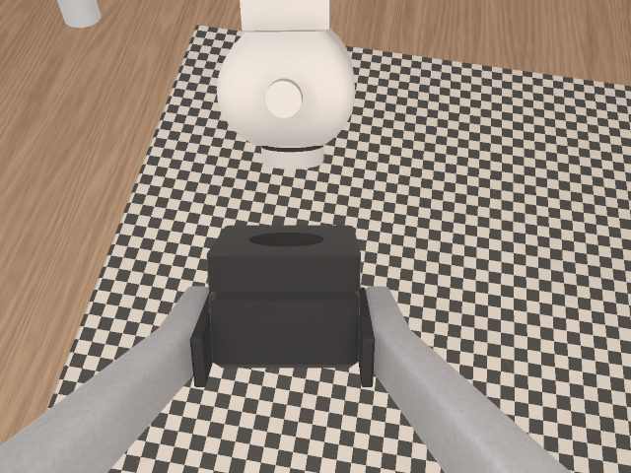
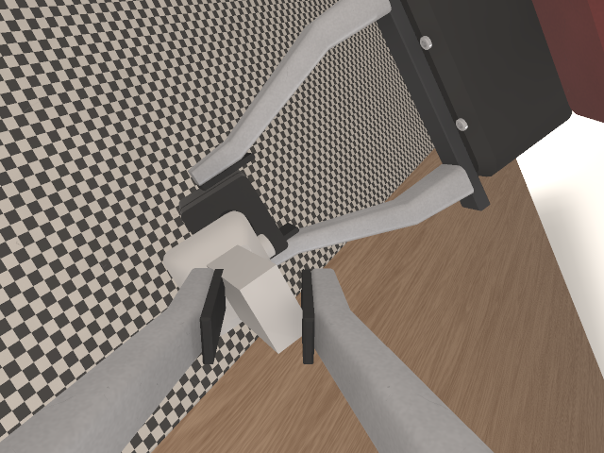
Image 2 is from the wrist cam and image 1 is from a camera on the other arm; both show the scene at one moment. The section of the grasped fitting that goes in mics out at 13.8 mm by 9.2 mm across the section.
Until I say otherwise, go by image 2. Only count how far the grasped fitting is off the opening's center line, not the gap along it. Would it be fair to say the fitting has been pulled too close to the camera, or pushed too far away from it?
pushed

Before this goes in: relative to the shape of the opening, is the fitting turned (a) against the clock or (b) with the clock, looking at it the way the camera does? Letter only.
b

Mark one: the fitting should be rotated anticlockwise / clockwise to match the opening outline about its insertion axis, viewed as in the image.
anticlockwise

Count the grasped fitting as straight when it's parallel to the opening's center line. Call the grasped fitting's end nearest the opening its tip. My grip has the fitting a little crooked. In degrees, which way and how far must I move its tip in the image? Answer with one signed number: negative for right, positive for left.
-11.7°

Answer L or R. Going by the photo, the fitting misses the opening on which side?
L

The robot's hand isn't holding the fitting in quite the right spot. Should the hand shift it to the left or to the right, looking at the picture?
It should shift it to the right.

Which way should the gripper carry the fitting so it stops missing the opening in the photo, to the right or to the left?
It should carry it to the right.

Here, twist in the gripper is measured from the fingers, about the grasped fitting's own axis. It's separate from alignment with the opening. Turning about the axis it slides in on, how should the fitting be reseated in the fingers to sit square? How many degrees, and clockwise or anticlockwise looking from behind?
29.9 degrees clockwise

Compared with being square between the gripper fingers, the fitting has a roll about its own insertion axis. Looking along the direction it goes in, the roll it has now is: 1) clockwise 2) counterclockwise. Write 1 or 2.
2
